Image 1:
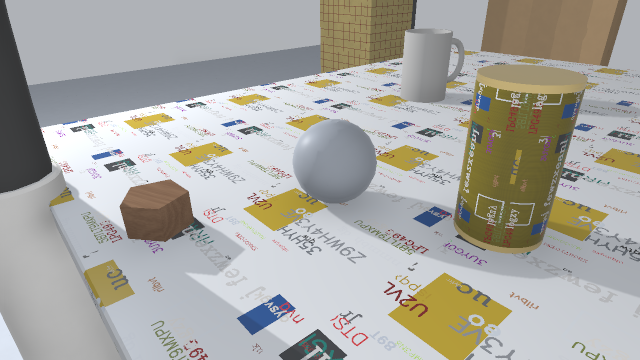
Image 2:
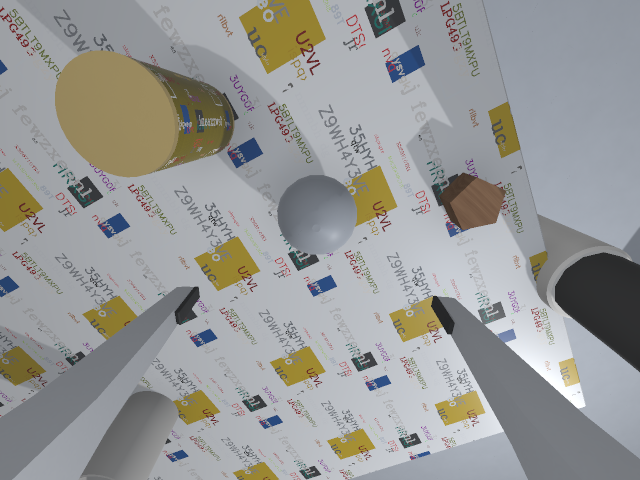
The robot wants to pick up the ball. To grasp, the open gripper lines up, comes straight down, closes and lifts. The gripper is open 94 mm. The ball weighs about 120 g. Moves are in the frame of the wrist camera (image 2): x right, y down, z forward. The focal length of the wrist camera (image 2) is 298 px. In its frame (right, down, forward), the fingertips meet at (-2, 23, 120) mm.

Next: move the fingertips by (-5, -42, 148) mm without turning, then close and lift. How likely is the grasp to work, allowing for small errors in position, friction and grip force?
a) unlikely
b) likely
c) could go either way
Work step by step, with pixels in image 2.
Open fingertips: (260, 216) and (364, 221)
Their height above the table: 46 mm
Way in: clear.
The fingers overlap it by 28 mm from their tips.
Width at the pads: 70 mm
Once gripped, the pads press on it about 10° from head-on.
Weight: about 120 g
Center of mass: (317, 215), 2 mm horizontally from the middle of where it's gripped
The pads can hold that.
Answer: b
